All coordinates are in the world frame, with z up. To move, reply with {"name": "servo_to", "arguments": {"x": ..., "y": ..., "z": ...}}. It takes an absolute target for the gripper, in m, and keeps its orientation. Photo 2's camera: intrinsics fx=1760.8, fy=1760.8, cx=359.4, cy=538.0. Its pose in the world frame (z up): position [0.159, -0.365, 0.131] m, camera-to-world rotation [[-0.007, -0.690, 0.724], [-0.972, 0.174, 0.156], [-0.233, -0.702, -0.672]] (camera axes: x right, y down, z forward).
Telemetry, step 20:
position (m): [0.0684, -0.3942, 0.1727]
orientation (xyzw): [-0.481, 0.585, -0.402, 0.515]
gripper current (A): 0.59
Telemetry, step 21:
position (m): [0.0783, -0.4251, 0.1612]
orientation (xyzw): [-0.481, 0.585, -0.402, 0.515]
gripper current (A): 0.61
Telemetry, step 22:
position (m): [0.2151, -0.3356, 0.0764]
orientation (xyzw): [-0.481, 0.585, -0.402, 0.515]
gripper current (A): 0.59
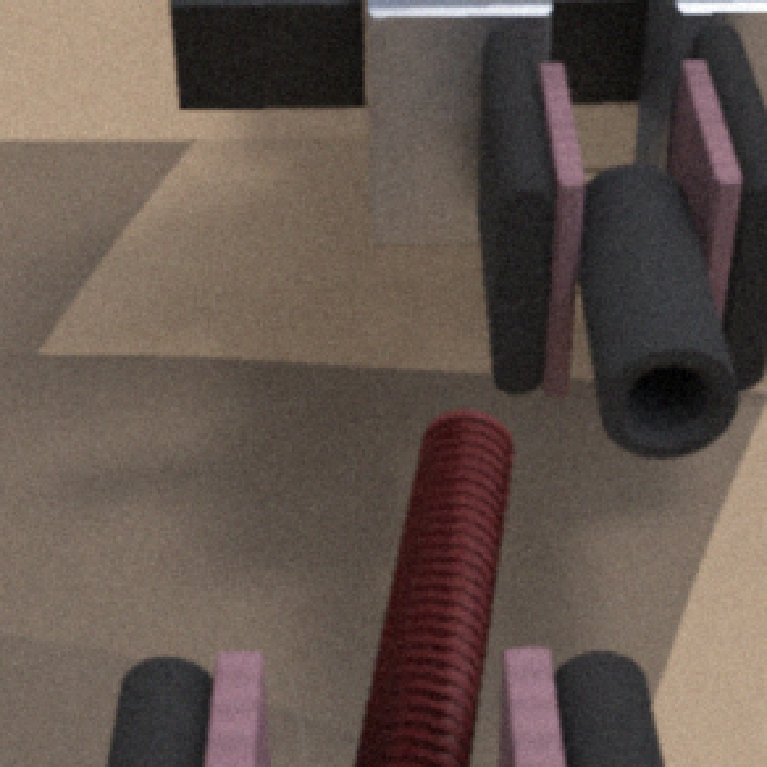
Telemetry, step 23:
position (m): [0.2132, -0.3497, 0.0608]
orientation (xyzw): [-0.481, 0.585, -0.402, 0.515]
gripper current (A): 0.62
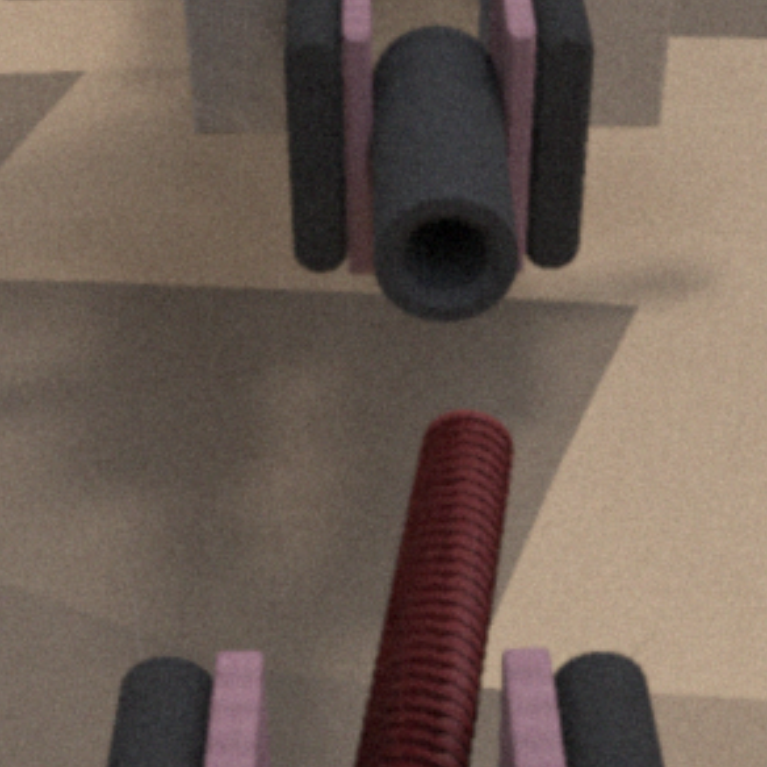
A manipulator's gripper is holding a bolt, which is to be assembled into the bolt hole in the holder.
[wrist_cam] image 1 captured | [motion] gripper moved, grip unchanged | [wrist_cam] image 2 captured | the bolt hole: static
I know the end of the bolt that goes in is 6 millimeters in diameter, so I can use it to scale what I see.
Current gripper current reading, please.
0.62 A
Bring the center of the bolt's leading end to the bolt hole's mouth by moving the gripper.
{"name": "servo_to", "arguments": {"x": 0.2360, "y": -0.3489, "z": 0.0588}}
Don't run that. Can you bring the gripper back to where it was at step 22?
{"name": "servo_to", "arguments": {"x": 0.2151, "y": -0.3356, "z": 0.0764}}
